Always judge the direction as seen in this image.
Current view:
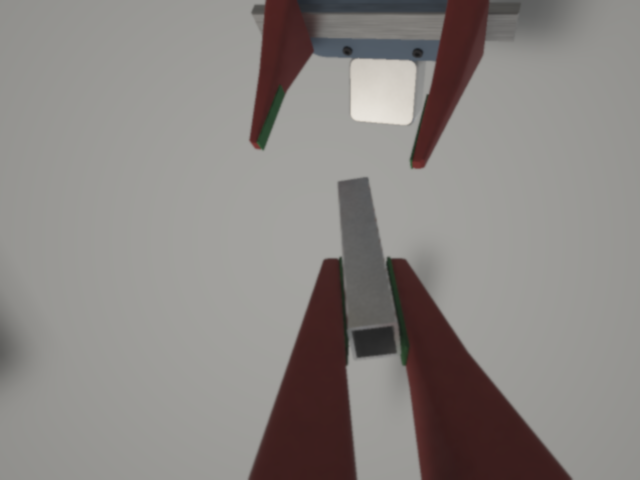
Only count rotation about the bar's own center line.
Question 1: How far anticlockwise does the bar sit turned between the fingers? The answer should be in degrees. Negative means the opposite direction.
10
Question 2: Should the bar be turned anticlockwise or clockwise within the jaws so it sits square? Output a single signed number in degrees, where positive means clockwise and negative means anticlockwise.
10
